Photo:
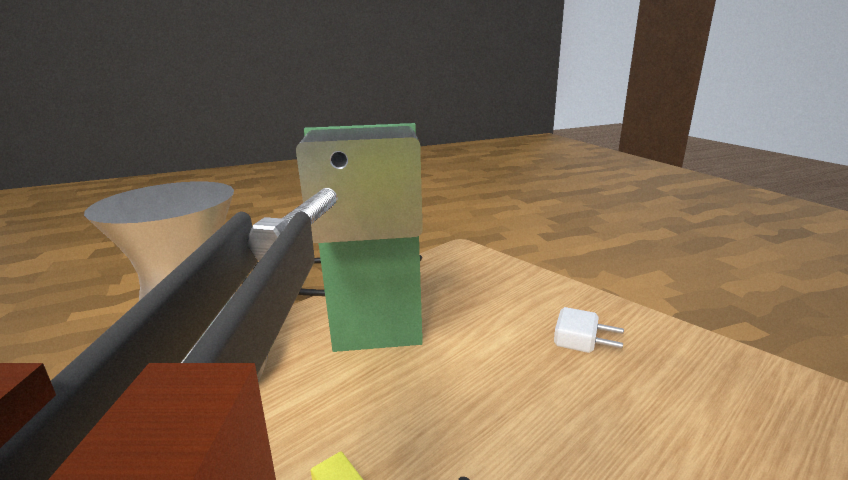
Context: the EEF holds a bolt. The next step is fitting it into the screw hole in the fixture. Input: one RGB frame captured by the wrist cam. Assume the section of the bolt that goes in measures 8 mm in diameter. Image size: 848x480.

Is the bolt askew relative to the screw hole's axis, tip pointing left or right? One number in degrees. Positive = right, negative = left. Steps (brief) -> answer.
Tip at (328, 197)
30 mm back along its center line: (295, 222)
If it were straight, that would be at (320, 223)
The difference has a component of 25.7 px left
At about 2.97 px/mm, that's 25.7 / 2.97 = 8.7 mm
Its back end leans asin(8.7 / 30) = 17° that way, so its tip points right
=> 17

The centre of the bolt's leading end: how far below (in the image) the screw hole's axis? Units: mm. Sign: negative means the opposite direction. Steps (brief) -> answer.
Tip at (328, 197), screw hole at (338, 160)
Gap along the axis ≈ 67.0 mm
Pushed straight in, it lands at (340, 159)
Its miss has a component of 0.6 px toward the top of the picture
Scale that way ≈ 1.84 px/mm
Offset = 0.6 / 1.84 = 0.3 mm
=> -0.3
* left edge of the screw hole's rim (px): (330, 160)
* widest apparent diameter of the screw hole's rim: 16 px
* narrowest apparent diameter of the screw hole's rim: 15 px
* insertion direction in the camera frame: [-0.10, -0.39, 0.92]
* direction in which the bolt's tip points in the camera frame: [0.19, -0.38, 0.90]
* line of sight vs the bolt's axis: 29 degrees
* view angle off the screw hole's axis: 14 degrees
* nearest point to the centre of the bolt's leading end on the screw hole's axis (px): (326, 197)
